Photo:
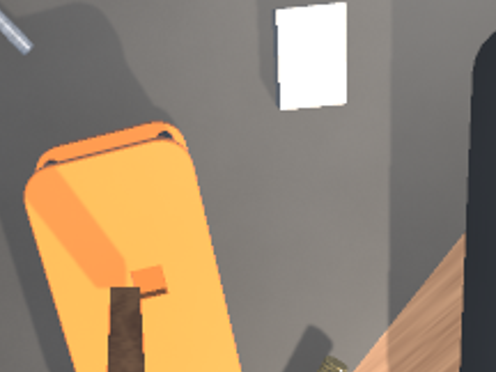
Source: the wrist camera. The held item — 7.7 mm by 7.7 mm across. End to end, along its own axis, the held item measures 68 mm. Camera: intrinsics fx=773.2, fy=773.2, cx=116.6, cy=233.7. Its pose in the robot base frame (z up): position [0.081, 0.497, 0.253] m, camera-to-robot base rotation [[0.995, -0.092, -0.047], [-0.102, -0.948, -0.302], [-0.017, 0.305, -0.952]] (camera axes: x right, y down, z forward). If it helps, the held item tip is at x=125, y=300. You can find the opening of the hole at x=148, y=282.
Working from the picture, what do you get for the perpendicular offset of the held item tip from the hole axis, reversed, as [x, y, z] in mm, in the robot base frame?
[6.4, 2.4, 0.0]
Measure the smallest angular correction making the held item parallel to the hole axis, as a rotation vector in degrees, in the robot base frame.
[-1, -1, 0]
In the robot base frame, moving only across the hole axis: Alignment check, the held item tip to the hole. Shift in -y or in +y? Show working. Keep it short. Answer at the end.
Move right ≈ 6.2 mm, along [1.00, -0.07, 0.00]
Move away from the camera ≈ -2.9 mm, along [-0.07, -1.00, 0.00]
y: 6.2 × -0.07 + -2.9 × -1.0 = 2.5 mm
So: +y
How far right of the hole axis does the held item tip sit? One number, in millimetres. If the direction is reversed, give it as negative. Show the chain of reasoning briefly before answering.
Tip at x=125, y=300, hole at x=148, y=282
Gap along the axis ≈ 4.7 mm
Pushed straight in, it lands at x=125, y=293
Its miss has a component of 23.5 px left
Scale that way ≈ 3.78 px/mm
Offset = 23.5 / 3.78 = 6.2 mm
So: -6.2
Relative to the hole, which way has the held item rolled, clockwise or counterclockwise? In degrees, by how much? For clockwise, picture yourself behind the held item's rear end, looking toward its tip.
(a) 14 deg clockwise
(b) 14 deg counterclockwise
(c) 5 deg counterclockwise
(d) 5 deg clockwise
a
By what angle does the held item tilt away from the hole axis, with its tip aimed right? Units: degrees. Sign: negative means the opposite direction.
-1
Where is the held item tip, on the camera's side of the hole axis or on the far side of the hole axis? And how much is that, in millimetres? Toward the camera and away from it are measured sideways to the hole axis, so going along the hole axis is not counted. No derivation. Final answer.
2.9 mm to the far side
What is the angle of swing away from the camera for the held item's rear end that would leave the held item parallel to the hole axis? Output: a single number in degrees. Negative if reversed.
-1
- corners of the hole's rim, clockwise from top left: x=129, y=272, x=160, y=265, x=167, y=293, x=137, y=300
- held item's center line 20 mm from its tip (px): x=125, y=334
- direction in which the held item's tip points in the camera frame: [0.01, -0.32, 0.95]
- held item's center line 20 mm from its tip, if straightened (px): x=124, y=333
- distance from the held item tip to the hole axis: 6.9 mm
